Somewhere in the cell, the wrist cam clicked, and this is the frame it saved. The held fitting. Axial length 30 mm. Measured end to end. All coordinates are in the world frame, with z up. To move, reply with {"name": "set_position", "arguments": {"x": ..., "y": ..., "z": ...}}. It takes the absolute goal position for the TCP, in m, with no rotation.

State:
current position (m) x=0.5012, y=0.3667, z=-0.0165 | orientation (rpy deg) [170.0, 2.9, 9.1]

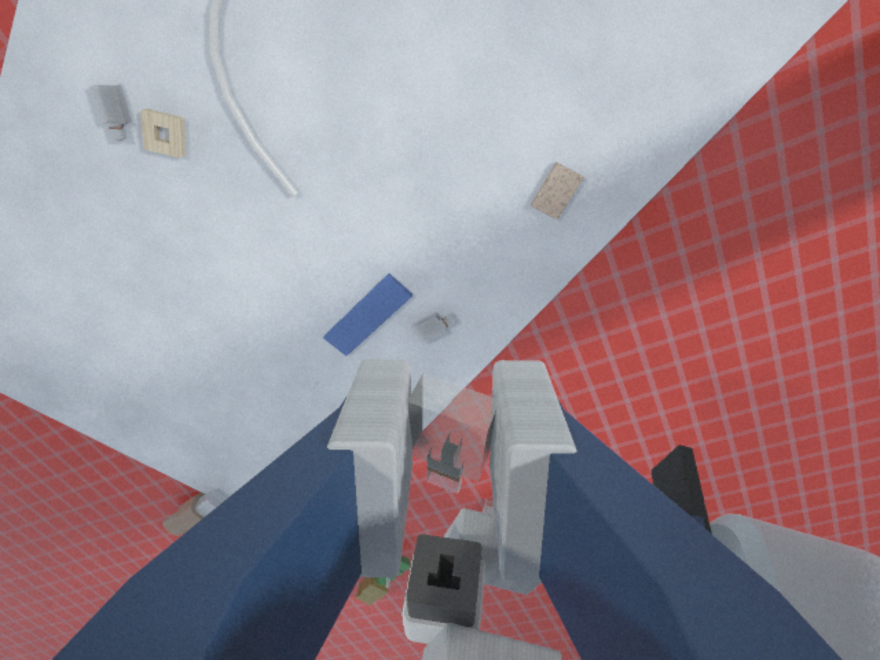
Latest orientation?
[170.0, 2.9, 9.1]
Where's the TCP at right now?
x=0.5012, y=0.3667, z=-0.0165
